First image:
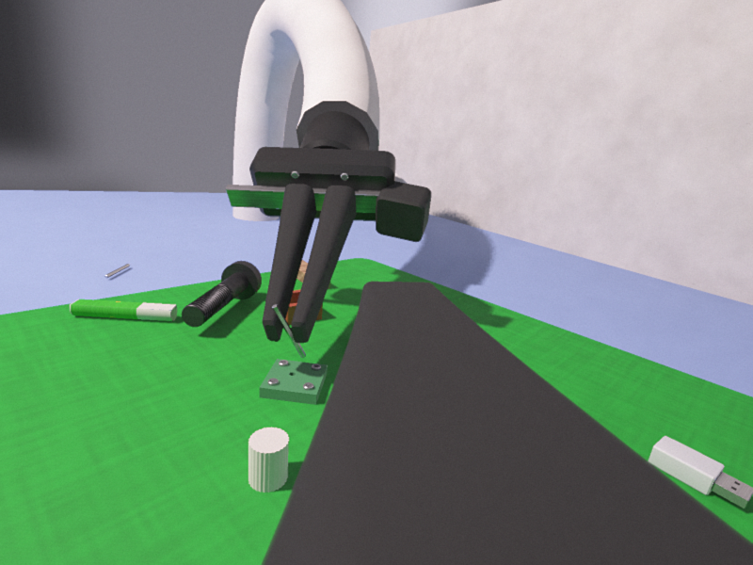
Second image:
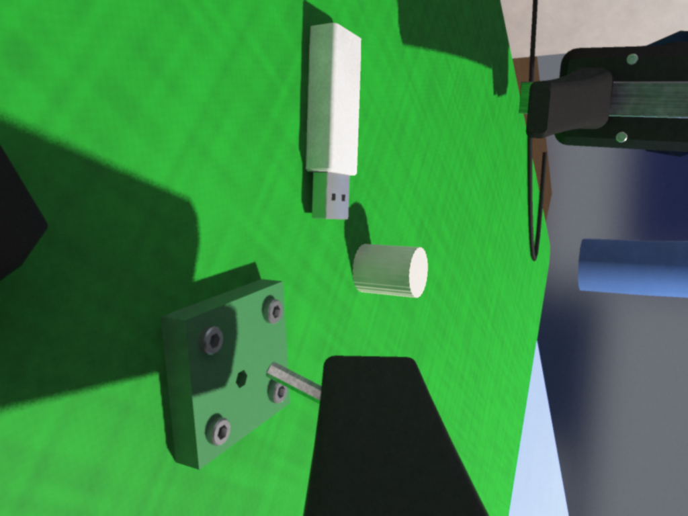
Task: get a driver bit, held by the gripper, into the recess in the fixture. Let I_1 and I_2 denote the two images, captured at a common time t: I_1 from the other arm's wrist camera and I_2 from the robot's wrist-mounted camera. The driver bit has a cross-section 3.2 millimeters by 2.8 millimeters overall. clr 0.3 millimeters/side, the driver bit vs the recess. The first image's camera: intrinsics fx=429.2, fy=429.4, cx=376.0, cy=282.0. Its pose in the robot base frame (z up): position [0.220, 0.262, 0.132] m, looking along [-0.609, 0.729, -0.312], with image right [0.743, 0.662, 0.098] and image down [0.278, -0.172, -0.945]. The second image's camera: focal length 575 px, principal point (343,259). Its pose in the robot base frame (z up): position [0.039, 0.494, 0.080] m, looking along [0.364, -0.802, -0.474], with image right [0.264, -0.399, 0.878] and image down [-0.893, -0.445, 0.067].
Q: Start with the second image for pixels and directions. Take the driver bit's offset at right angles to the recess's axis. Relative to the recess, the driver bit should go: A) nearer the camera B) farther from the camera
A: B
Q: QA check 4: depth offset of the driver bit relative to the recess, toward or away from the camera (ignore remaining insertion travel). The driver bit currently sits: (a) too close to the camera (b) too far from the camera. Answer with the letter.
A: a
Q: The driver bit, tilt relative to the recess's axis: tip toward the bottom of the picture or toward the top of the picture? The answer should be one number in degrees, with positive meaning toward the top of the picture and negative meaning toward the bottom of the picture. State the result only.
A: 16
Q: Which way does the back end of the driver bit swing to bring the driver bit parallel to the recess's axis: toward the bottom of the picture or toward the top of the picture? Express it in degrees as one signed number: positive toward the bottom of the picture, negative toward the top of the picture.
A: -16
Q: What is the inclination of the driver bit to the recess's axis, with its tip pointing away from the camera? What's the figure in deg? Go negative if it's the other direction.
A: -24
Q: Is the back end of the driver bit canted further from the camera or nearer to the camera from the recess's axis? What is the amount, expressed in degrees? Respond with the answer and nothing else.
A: 24° further
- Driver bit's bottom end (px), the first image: (303,356)
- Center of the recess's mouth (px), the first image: (292,373)
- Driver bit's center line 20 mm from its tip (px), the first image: (287,328)
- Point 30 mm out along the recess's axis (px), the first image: (294,324)
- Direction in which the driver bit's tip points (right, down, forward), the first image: [0.35, 0.81, 0.47]
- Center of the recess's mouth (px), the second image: (241,378)
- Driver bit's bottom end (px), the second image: (269,368)
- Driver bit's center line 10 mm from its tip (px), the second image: (315,392)
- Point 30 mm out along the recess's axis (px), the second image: (371,405)
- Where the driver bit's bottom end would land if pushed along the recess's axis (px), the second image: (229,360)
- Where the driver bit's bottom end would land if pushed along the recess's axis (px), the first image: (302,372)
